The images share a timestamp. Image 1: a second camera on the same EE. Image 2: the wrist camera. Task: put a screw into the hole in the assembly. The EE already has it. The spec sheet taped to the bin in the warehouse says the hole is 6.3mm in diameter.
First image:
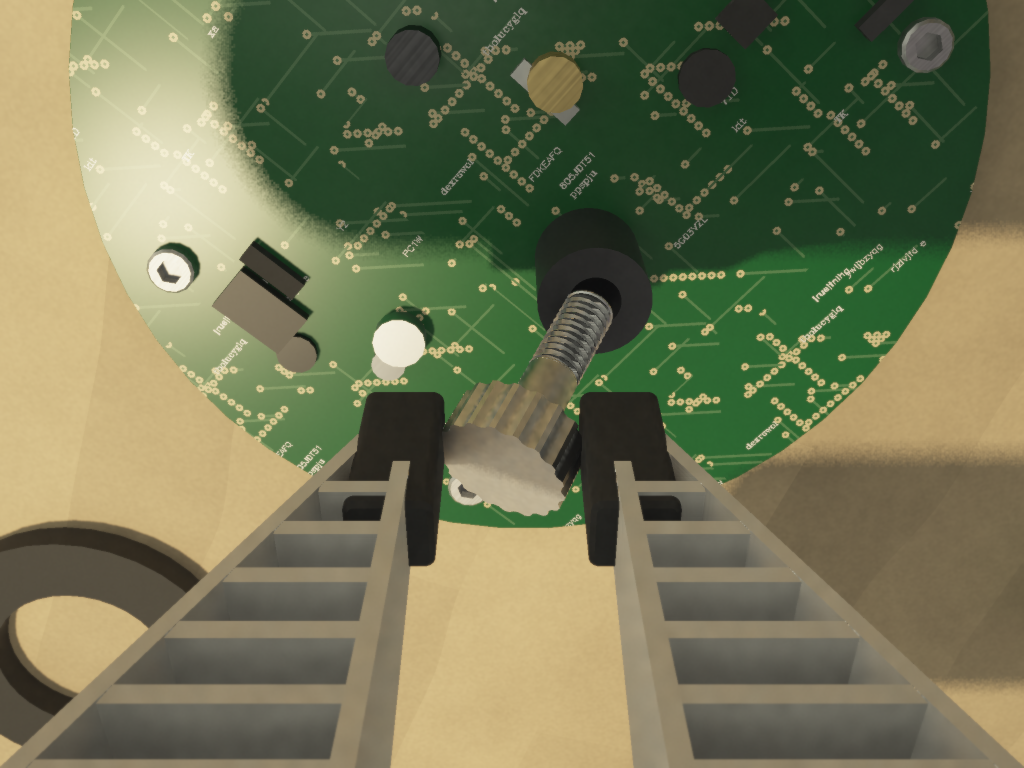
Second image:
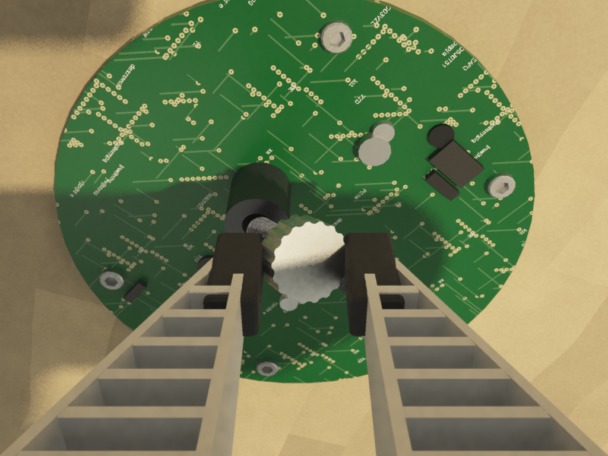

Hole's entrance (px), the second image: (257, 225)
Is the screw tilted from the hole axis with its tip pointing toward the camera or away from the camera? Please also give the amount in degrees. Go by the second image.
Away, 26 degrees
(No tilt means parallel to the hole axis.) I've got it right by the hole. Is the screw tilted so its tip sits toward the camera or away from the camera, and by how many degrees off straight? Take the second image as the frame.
Tip away from the camera, 26°
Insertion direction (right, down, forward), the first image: [0.00, -0.47, 0.88]
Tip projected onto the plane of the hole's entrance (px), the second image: (260, 225)
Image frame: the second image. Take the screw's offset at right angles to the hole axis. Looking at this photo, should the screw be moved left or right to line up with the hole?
It should be moved left.
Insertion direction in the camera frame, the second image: [0.00, -0.60, 0.80]
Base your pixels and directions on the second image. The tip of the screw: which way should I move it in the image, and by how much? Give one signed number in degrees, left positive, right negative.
-21°
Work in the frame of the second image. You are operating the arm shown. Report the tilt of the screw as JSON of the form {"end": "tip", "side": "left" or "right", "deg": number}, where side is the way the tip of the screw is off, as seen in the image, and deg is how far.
{"end": "tip", "side": "left", "deg": 21}
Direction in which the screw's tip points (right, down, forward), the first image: [0.41, -0.71, 0.57]
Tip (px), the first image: (590, 308)
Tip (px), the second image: (259, 230)
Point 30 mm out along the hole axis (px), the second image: (245, 333)
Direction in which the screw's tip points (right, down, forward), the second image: [-0.41, -0.22, 0.88]
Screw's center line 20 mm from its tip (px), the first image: (519, 436)
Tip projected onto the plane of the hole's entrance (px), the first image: (589, 302)
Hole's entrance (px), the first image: (594, 302)
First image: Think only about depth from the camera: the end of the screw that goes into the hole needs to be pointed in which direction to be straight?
Away from the camera
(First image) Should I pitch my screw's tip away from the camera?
Yes.
